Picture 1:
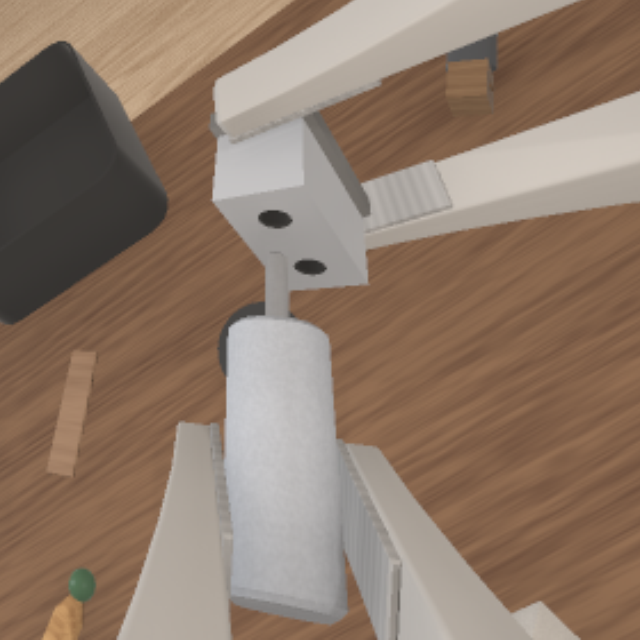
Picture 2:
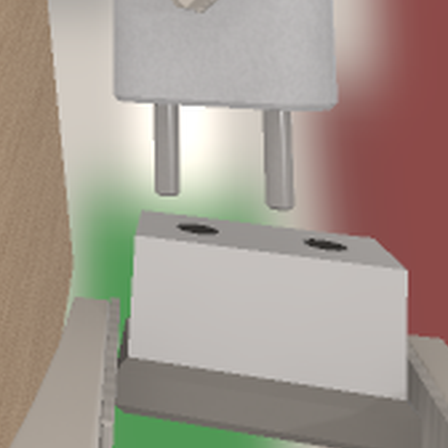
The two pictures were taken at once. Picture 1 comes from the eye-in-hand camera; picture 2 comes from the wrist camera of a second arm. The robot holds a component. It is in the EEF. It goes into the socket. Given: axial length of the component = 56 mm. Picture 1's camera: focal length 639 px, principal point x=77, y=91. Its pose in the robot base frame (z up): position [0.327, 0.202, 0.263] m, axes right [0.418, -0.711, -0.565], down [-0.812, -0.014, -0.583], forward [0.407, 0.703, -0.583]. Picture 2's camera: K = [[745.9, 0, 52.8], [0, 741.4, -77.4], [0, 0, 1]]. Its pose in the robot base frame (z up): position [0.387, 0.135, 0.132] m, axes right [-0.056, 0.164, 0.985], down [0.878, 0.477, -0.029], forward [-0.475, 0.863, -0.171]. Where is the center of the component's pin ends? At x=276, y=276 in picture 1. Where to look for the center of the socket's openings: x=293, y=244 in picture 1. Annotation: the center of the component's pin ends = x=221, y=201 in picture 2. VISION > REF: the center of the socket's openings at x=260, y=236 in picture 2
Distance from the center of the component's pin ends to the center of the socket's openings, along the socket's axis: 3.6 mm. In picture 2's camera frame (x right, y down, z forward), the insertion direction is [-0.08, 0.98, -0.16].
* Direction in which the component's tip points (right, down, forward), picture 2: [-0.01, 0.99, -0.17]
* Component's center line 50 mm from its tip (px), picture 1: x=281, y=565
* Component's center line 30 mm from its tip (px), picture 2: x=217, y=17
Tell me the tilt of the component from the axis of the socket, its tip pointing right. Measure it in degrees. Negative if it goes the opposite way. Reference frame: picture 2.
4.0
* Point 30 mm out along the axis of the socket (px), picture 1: x=293, y=394
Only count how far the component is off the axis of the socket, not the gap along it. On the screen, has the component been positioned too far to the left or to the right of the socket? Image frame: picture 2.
It has been positioned too far to the left.
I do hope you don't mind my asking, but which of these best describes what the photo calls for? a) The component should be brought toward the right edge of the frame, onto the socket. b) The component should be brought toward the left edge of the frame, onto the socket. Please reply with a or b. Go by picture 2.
a
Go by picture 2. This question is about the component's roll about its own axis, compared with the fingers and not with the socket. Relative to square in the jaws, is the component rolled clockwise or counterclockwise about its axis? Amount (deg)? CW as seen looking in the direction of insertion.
Counterclockwise, 8.3°
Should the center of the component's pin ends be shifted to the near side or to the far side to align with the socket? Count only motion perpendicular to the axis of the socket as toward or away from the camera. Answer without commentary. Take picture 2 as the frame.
Near side
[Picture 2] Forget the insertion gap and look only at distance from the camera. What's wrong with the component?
Too far from the camera.
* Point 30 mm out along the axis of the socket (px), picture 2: x=267, y=41
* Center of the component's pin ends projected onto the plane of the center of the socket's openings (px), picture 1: x=276, y=261
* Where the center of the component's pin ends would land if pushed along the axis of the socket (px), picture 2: x=220, y=223
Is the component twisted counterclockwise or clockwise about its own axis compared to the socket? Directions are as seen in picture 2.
Clockwise
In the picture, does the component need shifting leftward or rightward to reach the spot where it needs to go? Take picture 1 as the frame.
It needs shifting rightward.
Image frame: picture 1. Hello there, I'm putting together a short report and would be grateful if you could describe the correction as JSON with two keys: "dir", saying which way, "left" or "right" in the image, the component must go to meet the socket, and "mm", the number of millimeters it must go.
{"dir": "right", "mm": 3.4}
